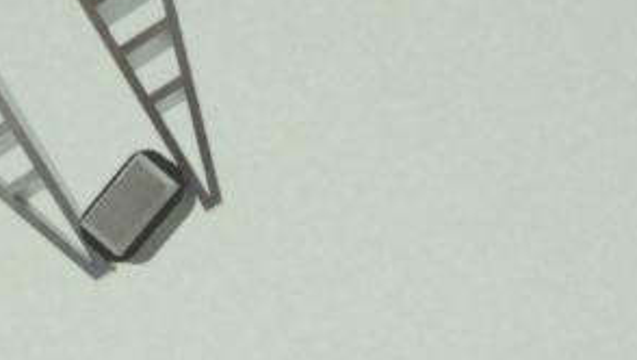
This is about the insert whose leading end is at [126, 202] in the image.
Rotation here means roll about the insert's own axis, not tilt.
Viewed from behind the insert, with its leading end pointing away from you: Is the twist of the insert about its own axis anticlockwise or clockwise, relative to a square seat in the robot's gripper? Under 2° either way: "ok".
Clockwise

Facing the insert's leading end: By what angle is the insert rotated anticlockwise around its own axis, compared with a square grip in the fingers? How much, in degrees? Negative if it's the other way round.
+17.7

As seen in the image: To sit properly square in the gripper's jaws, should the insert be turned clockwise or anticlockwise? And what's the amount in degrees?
17.7° clockwise

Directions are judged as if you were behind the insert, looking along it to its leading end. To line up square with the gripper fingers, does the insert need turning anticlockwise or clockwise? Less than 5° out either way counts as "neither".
Anticlockwise
